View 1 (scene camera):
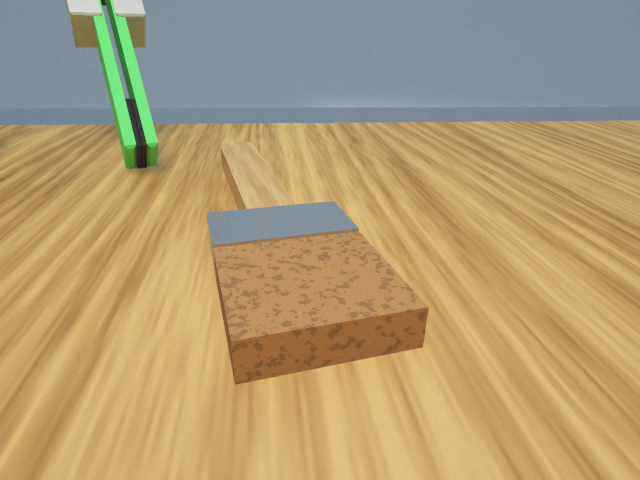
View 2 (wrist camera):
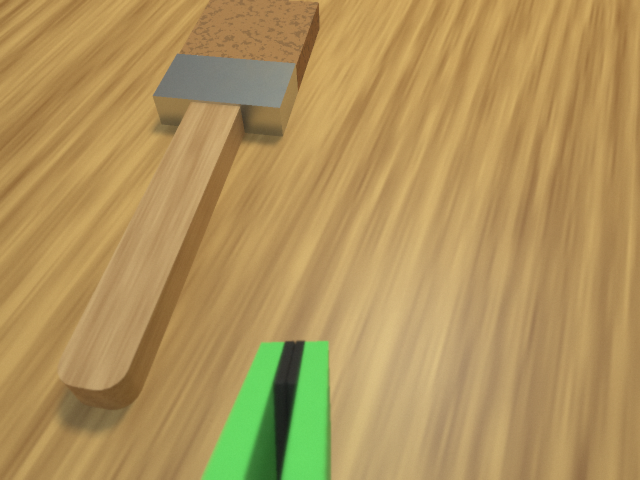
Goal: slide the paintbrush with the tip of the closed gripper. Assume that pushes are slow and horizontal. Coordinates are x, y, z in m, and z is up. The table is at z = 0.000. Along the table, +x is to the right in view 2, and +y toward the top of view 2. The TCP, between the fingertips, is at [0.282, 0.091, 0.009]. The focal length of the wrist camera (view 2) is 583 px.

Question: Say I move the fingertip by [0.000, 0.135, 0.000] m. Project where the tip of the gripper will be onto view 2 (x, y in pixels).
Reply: [305, 57]

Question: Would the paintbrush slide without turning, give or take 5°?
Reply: Yes
